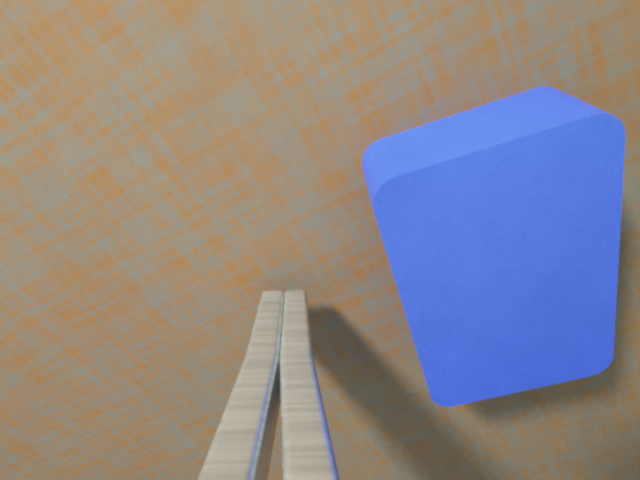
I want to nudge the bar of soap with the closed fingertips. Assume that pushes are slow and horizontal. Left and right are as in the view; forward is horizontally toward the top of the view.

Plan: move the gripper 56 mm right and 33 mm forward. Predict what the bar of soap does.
It slides, and turns clockwise by about 30° (seen from above).
